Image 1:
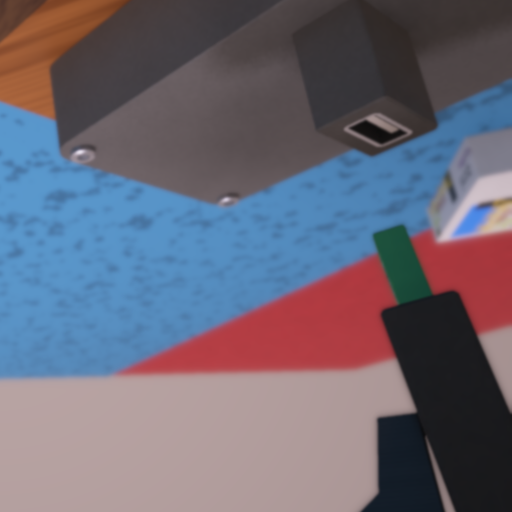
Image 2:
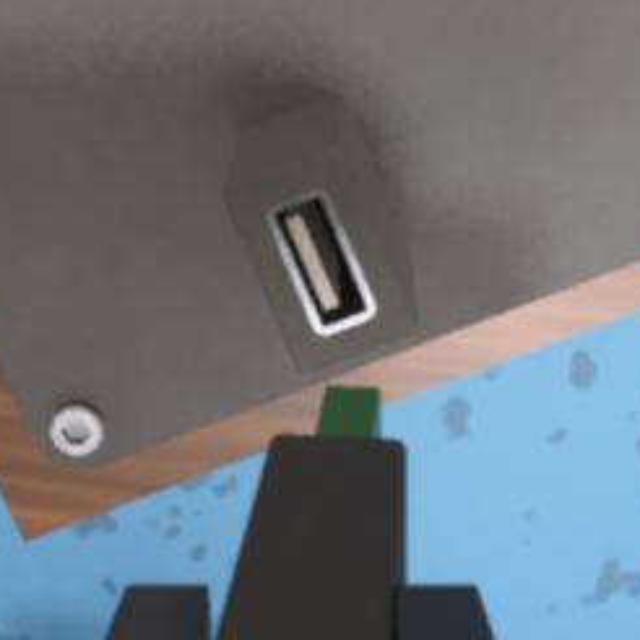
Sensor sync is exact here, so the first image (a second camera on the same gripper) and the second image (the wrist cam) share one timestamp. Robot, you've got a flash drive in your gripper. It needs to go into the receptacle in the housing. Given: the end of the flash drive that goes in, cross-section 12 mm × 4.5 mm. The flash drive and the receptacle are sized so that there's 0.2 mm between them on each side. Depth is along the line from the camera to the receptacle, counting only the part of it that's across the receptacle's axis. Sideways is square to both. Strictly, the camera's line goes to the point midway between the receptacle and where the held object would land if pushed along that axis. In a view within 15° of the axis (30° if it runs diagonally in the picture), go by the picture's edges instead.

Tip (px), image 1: (390, 240)
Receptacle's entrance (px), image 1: (378, 130)
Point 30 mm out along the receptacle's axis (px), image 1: (425, 295)
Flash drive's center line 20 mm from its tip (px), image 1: (439, 363)
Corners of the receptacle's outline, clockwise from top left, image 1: (346, 127), (374, 114), (408, 133), (381, 145)
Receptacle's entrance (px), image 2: (321, 262)
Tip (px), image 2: (353, 452)
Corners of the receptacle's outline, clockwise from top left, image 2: (272, 213), (320, 194), (369, 310), (322, 329)
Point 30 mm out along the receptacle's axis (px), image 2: (316, 398)
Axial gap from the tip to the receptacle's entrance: 2.2 cm
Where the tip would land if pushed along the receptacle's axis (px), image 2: (351, 344)
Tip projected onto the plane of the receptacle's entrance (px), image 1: (355, 116)
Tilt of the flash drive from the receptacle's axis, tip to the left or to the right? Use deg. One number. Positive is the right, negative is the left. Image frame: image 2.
5
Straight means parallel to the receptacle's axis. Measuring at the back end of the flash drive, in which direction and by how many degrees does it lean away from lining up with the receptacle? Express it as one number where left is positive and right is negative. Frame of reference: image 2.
+5°
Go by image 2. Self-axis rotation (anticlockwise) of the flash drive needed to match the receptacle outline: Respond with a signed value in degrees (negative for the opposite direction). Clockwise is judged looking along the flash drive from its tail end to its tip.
22
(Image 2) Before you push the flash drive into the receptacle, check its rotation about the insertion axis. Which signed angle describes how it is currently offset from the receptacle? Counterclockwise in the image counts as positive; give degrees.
-22°
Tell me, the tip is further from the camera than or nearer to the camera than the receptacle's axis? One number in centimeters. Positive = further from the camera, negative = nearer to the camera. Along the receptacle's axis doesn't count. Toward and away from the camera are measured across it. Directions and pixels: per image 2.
0.8
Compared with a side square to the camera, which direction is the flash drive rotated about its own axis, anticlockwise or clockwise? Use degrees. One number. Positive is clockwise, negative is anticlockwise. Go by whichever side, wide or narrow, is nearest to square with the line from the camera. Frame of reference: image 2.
-9
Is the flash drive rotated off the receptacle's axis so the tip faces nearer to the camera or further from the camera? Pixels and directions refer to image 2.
Nearer
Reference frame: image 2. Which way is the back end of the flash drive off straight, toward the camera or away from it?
Away from the camera, by 2°.
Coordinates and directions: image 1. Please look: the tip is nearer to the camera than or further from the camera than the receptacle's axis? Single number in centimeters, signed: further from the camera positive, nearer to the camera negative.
-0.8
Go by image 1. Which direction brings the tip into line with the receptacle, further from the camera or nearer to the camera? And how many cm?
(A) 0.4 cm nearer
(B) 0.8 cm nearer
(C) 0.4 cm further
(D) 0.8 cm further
D
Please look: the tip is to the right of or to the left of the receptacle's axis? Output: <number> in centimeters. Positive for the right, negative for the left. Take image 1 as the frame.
-0.3
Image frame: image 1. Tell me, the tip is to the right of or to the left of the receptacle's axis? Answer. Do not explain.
Left
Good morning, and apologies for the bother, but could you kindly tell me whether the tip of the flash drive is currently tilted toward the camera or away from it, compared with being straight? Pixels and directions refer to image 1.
Away
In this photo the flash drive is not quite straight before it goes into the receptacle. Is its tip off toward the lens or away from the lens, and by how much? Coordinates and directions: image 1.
Away from the lens, 2°
